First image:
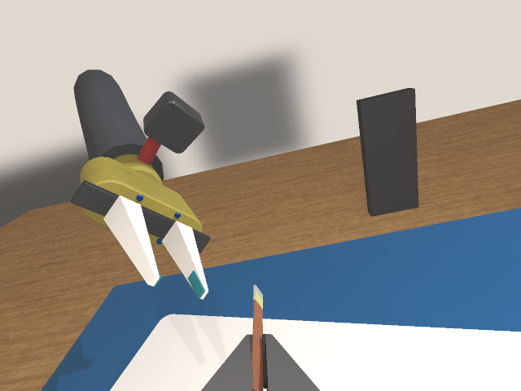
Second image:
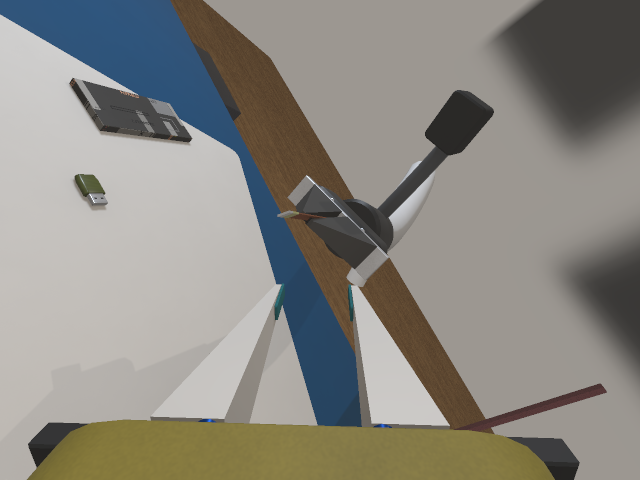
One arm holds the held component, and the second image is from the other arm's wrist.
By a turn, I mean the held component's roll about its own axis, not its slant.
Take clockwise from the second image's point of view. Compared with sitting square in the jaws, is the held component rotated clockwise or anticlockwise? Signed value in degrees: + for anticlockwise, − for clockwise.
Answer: -30.3
